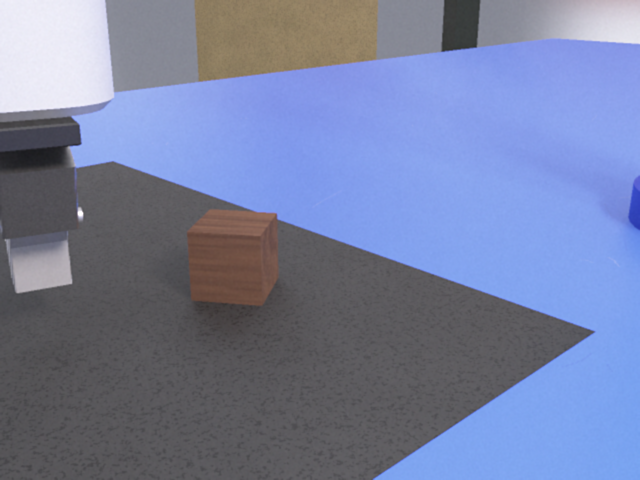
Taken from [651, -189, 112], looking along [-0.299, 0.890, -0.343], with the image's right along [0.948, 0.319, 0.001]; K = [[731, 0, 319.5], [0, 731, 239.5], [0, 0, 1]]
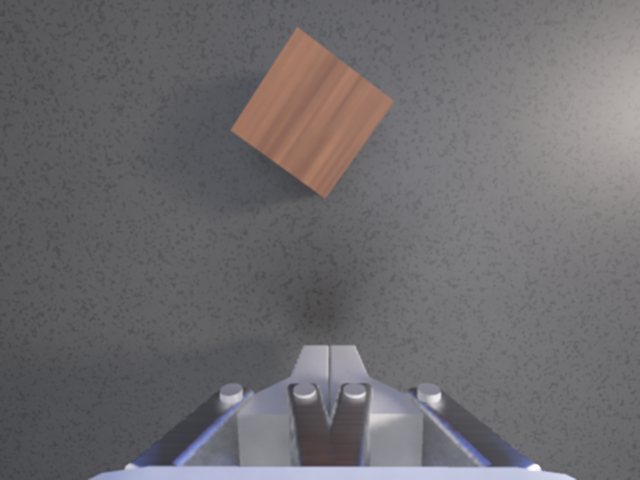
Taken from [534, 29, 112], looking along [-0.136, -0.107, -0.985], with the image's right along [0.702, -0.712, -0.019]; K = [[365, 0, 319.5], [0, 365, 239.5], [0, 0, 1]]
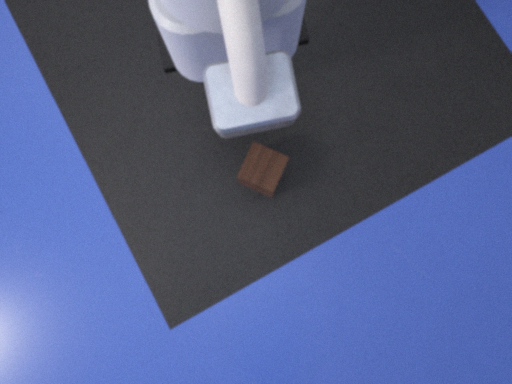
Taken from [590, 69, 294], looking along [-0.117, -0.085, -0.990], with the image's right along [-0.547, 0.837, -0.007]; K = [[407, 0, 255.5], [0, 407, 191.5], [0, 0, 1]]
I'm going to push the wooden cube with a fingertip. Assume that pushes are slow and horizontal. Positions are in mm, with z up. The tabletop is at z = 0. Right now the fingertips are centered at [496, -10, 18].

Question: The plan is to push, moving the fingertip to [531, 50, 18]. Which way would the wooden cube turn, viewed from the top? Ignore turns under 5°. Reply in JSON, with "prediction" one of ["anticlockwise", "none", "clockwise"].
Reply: {"prediction": "clockwise"}

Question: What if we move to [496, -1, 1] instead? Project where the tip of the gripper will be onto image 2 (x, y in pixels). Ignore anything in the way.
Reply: [309, 328]

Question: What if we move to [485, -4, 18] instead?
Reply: [287, 383]

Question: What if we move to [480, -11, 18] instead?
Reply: [293, 413]
